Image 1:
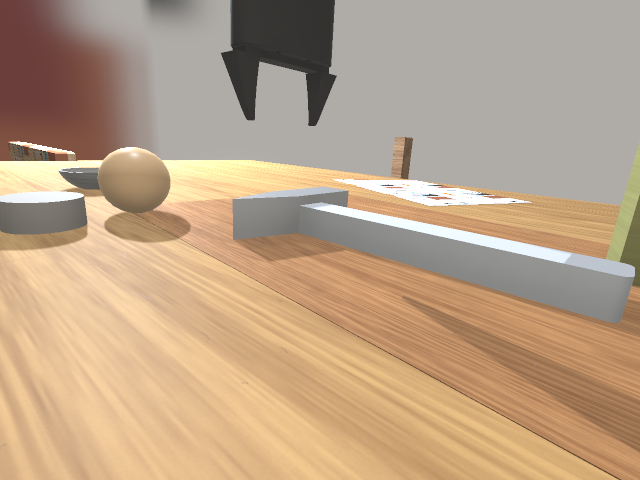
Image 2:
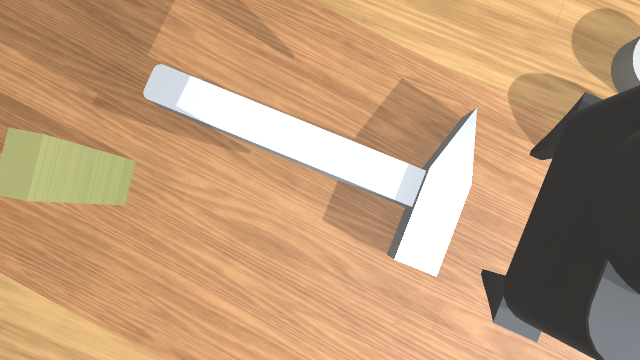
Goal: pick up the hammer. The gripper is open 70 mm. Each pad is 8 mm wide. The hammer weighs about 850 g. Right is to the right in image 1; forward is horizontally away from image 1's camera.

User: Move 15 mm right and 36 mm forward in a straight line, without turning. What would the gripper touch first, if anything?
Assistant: Nothing
